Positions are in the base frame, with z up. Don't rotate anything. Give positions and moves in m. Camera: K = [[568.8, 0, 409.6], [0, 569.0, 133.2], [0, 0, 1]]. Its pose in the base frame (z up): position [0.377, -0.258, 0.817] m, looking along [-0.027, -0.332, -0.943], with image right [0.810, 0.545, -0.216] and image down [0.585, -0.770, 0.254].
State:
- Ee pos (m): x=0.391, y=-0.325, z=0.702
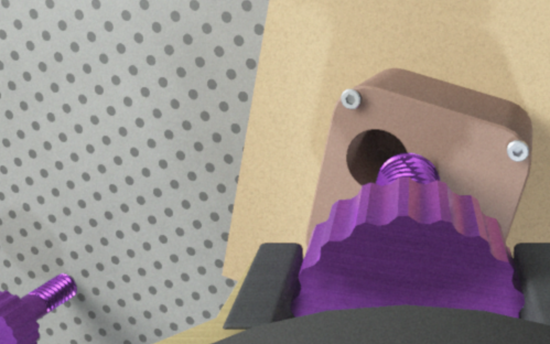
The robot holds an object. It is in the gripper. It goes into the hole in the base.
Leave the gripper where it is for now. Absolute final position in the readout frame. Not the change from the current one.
x=0.391, y=-0.325, z=0.702
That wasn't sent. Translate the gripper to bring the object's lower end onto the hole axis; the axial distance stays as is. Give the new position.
x=0.379, y=-0.327, z=0.702
